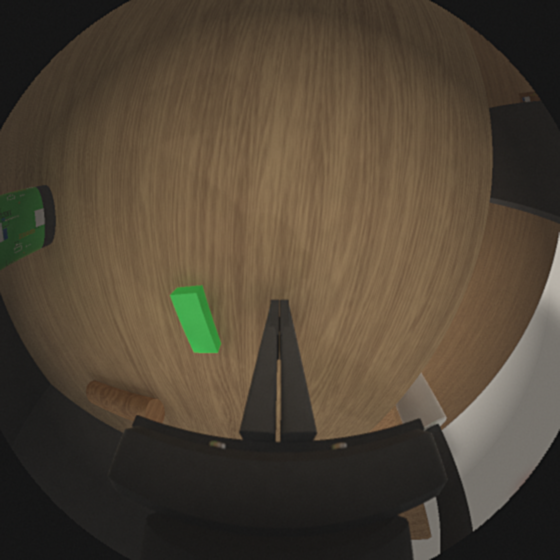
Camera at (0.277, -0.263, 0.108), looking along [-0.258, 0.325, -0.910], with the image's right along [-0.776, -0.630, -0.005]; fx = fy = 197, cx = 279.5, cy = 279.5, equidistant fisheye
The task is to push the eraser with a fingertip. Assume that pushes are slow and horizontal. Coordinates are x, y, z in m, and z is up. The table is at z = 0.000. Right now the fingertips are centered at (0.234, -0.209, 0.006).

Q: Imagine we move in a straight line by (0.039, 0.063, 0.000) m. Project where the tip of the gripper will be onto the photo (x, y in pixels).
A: (186, 336)

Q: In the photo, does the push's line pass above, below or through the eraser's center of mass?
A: Below it

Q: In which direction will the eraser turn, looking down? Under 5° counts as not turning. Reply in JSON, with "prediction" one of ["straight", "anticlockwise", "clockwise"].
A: {"prediction": "clockwise"}
